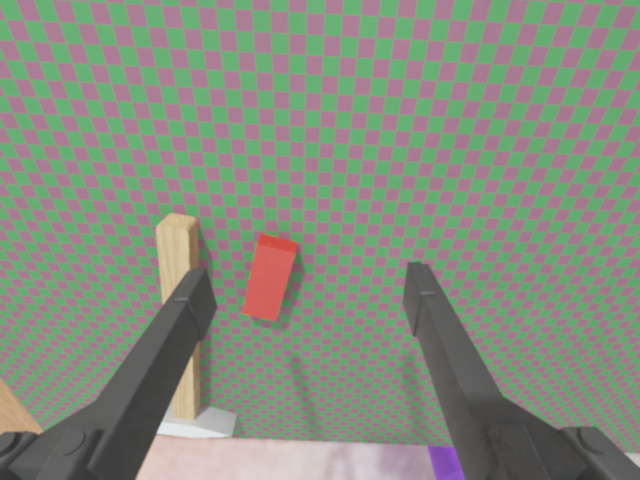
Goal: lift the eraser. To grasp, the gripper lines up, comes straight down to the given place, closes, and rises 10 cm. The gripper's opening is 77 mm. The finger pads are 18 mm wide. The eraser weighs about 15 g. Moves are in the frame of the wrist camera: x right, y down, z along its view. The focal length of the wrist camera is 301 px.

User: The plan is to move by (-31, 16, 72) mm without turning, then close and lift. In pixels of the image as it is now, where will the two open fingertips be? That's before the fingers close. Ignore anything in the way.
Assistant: (205, 295) and (324, 292)

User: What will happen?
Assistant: The fingers miss it, and close on air.

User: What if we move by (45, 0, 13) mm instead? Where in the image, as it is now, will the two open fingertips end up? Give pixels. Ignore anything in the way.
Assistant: (323, 283) and (498, 279)

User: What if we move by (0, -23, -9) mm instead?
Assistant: (203, 231) and (411, 225)

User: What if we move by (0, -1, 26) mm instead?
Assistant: (231, 278) and (389, 274)

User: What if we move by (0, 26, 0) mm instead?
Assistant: (212, 353) and (404, 349)
